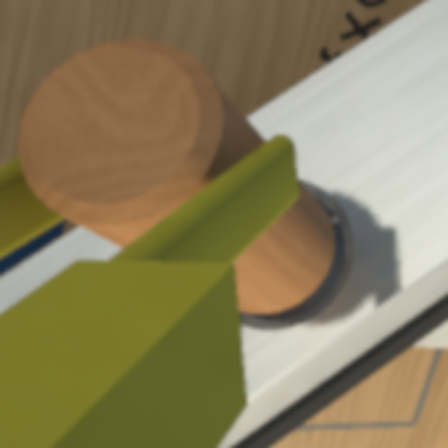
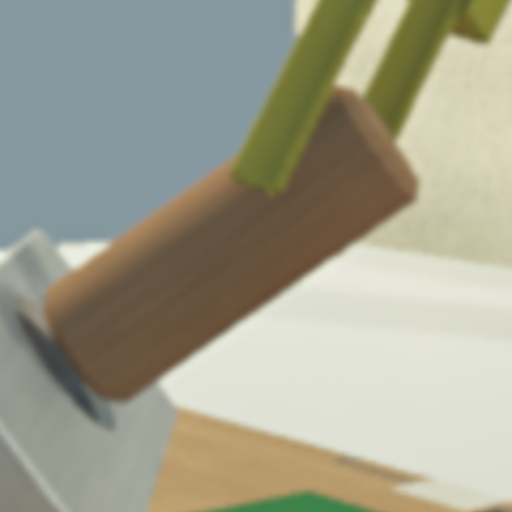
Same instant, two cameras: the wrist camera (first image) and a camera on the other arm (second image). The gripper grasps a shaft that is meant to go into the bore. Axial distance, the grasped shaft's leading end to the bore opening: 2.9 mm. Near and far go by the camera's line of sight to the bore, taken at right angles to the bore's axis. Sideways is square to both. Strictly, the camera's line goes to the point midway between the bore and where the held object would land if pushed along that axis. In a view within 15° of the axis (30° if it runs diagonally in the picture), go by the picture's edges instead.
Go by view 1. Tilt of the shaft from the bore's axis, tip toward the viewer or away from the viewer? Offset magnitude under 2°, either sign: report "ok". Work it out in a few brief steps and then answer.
Tip at x=270, y=250
50 mm back along its center line: x=158, y=159
If it were straight, that would be at x=140, y=183
The difference has a component of 1.6 px toward the viewer
At about 7.33 px/mm, that's 1.6 / 7.33 = 0.2 mm
Its back end leans asin(0.2 / 50) = 0° that way
Answer: ok
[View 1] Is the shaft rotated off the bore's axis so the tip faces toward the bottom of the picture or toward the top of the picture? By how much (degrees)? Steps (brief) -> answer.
Tip at x=270, y=250
50 mm back along its center line: x=158, y=159
If it were straight, that would be at x=140, y=183
The difference has a component of 29.8 px toward the top of the picture
At about 7.99 px/mm, that's 29.8 / 7.99 = 3.7 mm
Its back end leans asin(3.7 / 50) = 4° that way, so its tip points toward the bottom of the picture
Answer: 4° down
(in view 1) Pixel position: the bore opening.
x=276, y=252
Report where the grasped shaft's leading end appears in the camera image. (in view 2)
x=78, y=351
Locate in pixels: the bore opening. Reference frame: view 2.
x=64, y=362
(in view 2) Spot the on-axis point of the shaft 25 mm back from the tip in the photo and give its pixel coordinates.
x=200, y=266
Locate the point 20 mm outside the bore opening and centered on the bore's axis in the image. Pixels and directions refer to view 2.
x=160, y=289
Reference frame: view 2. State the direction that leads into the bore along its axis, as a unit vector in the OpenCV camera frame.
[-0.80, 0.60, -0.04]
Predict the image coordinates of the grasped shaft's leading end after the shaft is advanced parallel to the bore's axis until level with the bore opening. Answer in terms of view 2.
x=64, y=361
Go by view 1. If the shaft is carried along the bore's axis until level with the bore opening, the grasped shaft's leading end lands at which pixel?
x=276, y=252
